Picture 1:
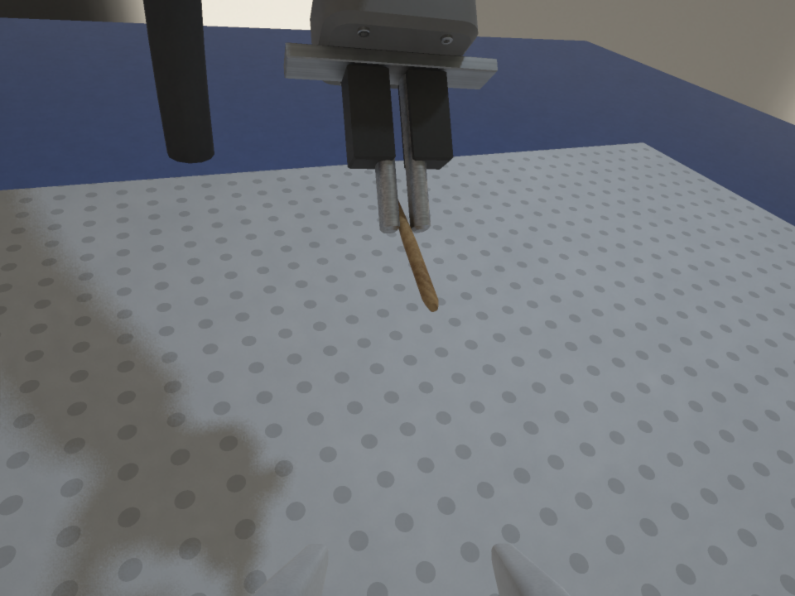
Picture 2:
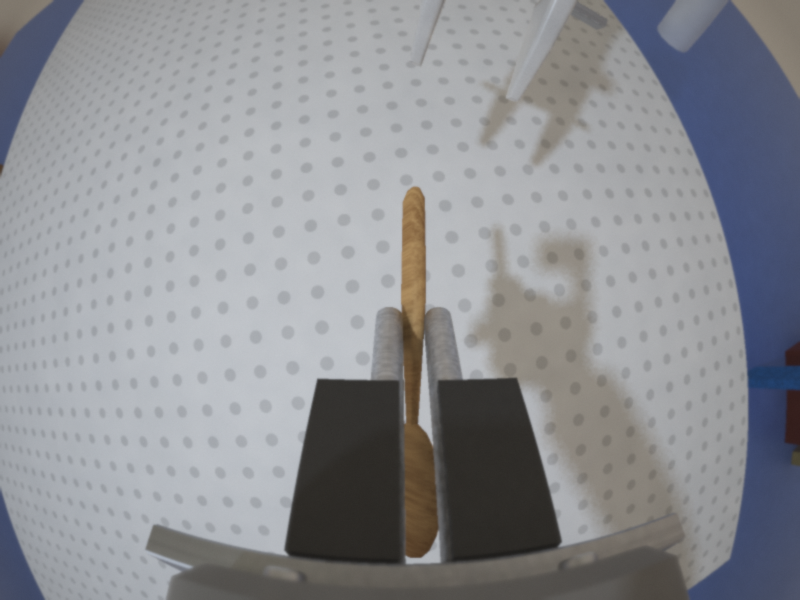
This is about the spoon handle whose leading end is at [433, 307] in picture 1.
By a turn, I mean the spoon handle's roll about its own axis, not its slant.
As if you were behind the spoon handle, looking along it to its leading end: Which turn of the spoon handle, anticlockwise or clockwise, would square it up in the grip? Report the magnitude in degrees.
anticlockwise, 30.9°

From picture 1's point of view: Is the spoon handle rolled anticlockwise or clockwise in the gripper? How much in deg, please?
anticlockwise, 30.9°

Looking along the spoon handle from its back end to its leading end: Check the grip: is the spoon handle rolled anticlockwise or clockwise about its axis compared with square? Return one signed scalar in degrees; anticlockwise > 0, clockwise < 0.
-30.9
